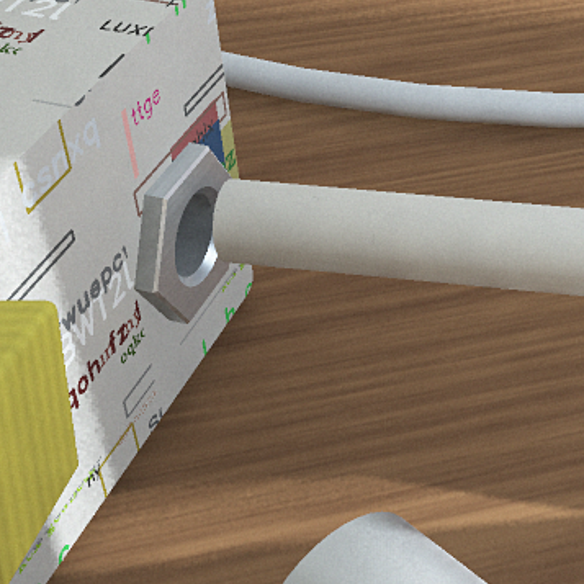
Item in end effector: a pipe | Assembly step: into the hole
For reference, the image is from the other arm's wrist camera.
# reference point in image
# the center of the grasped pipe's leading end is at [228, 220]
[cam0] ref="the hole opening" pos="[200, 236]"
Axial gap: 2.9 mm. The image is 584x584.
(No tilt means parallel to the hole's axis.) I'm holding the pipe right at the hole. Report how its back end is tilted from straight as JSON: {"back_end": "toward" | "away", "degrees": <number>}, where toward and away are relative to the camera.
{"back_end": "away", "degrees": 3}
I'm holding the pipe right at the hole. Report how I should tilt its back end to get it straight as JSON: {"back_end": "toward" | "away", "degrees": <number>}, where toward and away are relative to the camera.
{"back_end": "toward", "degrees": 3}
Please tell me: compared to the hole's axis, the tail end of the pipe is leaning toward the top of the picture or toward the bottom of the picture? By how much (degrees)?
Up, 6°
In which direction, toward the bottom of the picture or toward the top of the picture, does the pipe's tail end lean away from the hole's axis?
Up
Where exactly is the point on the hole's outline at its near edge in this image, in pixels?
[180, 233]
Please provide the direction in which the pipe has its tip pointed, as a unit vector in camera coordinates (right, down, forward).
[-0.98, -0.09, 0.15]
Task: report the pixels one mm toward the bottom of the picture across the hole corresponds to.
7.3
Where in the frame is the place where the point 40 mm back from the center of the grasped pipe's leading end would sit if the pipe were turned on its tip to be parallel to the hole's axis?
[508, 276]
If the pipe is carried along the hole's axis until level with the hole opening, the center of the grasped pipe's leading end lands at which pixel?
[209, 216]
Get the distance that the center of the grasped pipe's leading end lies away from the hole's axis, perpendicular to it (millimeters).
3.4 mm
